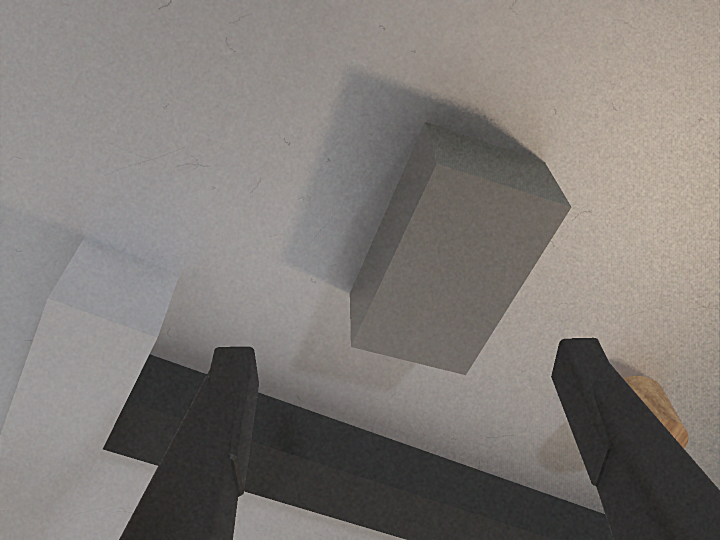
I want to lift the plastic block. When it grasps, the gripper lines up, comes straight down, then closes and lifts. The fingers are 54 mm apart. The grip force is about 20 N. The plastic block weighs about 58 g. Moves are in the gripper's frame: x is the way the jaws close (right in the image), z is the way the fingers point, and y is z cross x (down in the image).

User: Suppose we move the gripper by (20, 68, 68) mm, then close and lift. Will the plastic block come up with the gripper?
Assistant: No

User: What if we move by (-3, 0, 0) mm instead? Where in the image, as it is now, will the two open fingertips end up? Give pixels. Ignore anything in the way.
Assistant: (238, 366) and (536, 358)

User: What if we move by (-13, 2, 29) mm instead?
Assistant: (213, 280) and (458, 275)
